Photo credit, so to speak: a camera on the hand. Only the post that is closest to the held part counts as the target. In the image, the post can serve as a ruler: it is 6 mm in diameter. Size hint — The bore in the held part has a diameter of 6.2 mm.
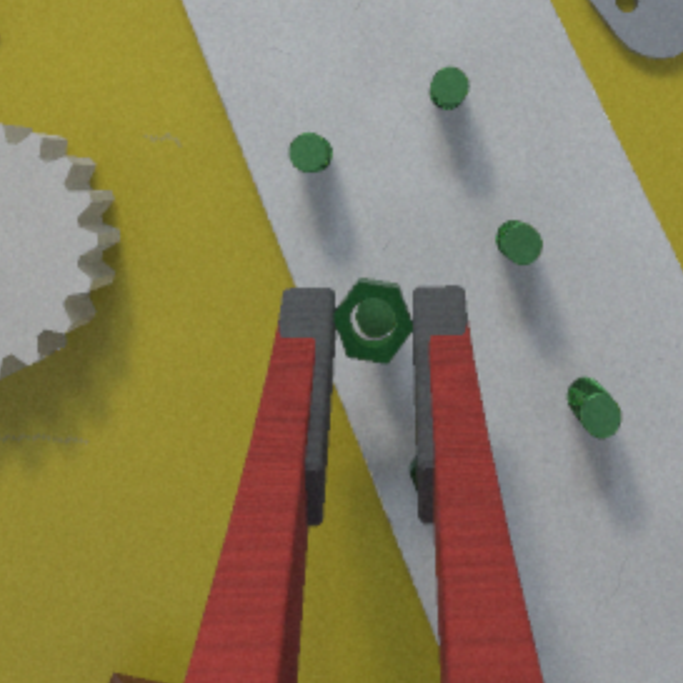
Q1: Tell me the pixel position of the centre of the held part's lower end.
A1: (373, 316)
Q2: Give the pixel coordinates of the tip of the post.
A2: (375, 316)
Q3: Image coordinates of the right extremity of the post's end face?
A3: (395, 316)
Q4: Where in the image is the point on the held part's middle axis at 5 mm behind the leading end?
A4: (373, 322)
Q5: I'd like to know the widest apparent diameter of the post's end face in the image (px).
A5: 43
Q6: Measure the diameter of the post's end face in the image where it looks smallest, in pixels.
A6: 40
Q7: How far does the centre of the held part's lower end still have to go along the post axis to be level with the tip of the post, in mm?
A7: Can't tell exactly when looking along the axis: probably 2 to 20 mm. A side view would help.
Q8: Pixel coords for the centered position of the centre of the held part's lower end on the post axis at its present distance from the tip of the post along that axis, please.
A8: (374, 323)
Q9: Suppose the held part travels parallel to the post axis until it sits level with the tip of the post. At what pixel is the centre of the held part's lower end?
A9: (375, 310)
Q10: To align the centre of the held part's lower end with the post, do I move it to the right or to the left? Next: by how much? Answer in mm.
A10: 0.1 mm right
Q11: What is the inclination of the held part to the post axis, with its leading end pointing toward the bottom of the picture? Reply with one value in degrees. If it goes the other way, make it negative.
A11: -2.1
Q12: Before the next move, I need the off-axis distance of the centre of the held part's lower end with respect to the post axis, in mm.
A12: 0.8
